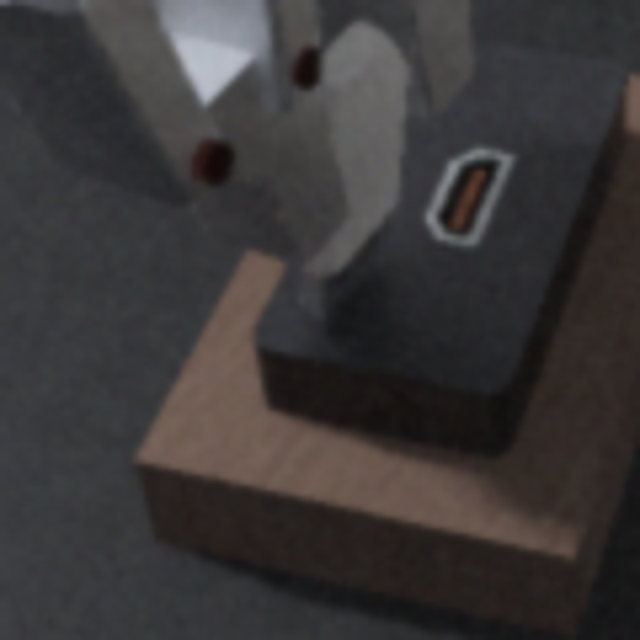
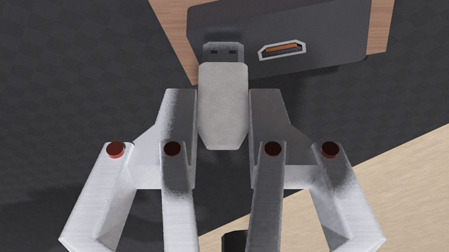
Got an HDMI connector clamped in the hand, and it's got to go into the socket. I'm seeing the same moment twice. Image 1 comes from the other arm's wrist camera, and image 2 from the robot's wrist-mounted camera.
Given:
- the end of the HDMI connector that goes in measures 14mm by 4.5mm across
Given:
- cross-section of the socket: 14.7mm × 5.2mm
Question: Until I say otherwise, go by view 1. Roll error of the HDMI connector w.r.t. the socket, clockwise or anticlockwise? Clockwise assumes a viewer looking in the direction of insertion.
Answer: clockwise
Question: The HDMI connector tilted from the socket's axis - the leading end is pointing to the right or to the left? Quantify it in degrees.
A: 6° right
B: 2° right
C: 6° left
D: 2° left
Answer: C
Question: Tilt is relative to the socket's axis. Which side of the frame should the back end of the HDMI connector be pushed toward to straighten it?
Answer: Left
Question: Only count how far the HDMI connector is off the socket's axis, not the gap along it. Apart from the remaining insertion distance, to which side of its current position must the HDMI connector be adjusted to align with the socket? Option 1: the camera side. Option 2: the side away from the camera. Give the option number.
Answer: 2
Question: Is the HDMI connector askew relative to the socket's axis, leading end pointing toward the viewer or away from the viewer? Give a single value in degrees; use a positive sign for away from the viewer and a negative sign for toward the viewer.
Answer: 7
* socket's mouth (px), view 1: (467, 195)
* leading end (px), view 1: (339, 273)
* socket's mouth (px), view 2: (281, 49)
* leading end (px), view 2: (223, 45)
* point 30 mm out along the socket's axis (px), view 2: (291, 119)
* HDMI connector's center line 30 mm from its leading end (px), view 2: (222, 125)
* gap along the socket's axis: 2.3 mm
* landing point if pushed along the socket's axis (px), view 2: (223, 40)
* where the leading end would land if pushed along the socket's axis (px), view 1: (341, 286)
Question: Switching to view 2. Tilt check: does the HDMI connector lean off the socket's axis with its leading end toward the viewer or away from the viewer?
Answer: toward
